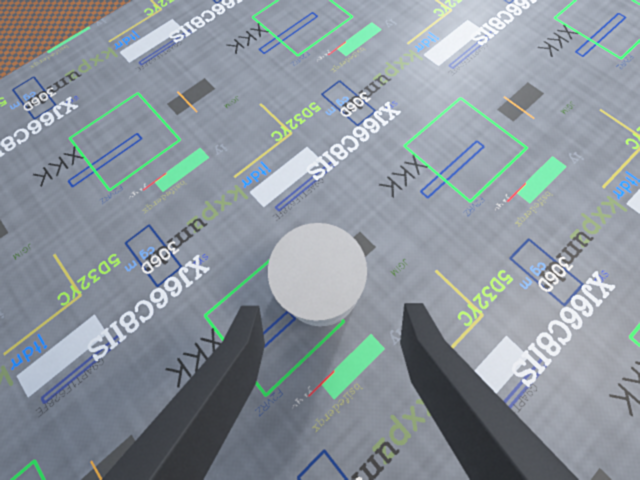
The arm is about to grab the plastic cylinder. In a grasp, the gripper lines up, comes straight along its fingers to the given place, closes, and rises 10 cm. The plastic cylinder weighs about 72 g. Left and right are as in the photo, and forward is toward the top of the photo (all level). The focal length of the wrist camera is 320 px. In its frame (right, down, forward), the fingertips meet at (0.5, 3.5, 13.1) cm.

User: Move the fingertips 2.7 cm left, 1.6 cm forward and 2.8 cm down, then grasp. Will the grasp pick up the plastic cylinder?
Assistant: No.

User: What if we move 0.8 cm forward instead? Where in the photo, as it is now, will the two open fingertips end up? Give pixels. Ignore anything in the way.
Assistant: (263, 306) and (400, 304)
